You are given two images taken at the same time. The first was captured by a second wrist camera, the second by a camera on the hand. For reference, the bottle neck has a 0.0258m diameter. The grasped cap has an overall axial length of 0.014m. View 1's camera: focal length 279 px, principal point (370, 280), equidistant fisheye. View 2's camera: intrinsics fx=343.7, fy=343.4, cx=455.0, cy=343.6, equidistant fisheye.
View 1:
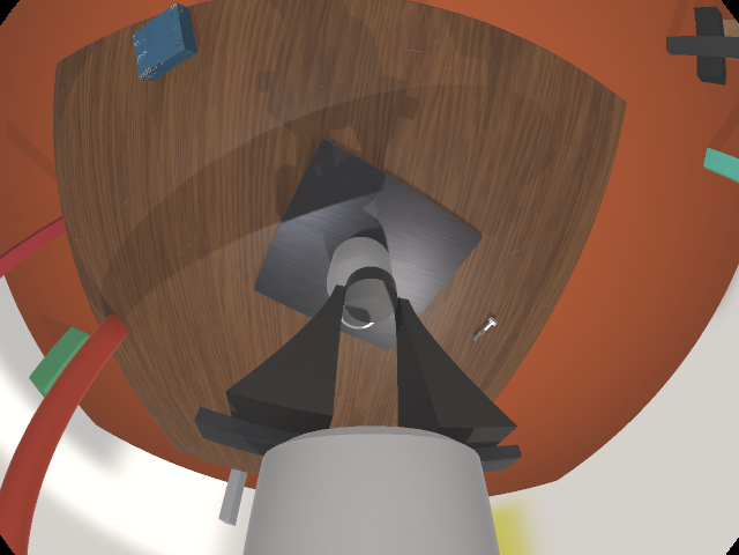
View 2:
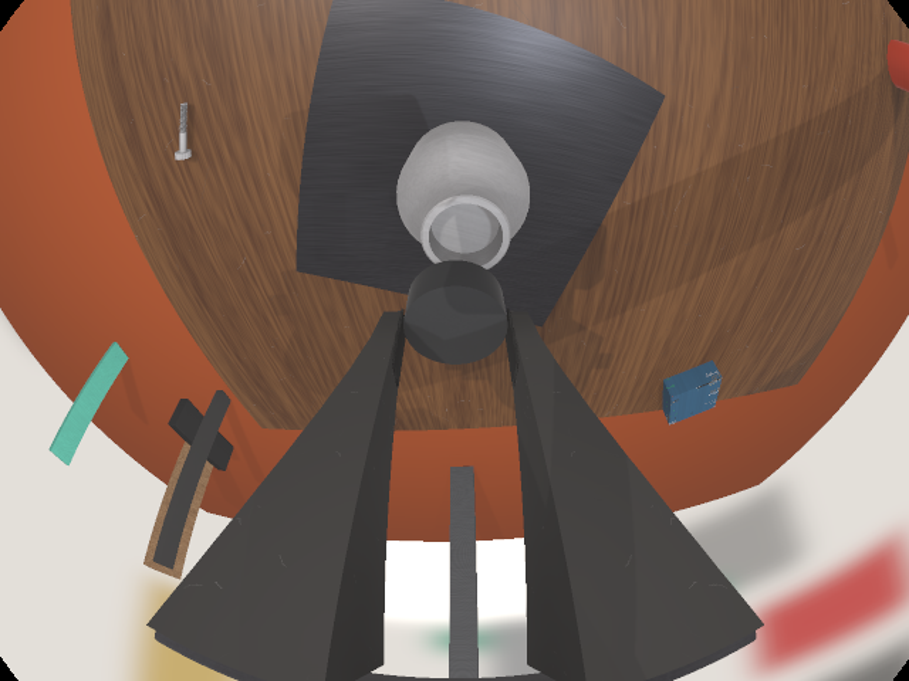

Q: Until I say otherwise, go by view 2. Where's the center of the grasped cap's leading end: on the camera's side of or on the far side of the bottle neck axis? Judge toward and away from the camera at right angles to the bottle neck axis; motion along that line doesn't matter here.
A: far side

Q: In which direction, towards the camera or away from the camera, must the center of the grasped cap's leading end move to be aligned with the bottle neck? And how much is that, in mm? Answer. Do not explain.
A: 21.4 mm towards
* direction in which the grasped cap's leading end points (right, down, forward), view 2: [0.00, -0.70, 0.72]
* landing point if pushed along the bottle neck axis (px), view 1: (370, 287)
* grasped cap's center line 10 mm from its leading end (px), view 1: (370, 298)
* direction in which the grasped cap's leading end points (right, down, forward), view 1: [0.00, -0.51, 0.86]
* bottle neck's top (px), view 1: (358, 314)
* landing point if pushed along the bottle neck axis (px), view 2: (455, 298)
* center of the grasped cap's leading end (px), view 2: (455, 300)
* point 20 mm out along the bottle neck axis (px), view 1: (356, 335)
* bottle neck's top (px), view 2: (465, 237)
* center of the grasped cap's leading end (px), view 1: (370, 288)
